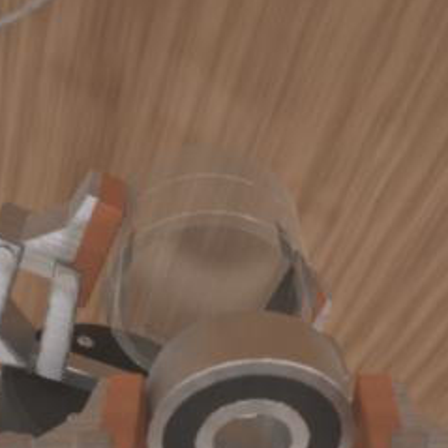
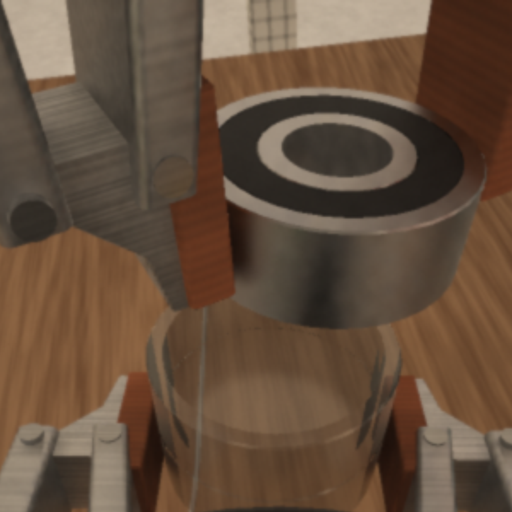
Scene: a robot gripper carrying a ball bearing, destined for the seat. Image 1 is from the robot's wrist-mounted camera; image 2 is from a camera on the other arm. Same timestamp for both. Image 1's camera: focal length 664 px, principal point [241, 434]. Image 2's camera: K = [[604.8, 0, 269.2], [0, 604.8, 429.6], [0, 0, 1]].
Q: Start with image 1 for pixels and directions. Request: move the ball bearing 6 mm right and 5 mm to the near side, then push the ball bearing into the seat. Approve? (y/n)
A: No. That move goes the wrong way. Shift the ball bearing 6 mm left and 5 mm to the near side. Then guide it straight in.
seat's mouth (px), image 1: [211, 309]
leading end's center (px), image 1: [245, 391]
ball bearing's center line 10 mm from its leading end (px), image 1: [250, 424]
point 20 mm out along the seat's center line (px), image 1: [214, 364]
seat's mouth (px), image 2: [274, 346]
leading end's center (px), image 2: [326, 242]
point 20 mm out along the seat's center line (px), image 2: [276, 259]
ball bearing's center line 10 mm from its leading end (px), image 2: [333, 183]
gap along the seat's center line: 24 mm
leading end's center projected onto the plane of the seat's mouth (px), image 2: [314, 349]
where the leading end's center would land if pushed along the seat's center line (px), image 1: [239, 323]
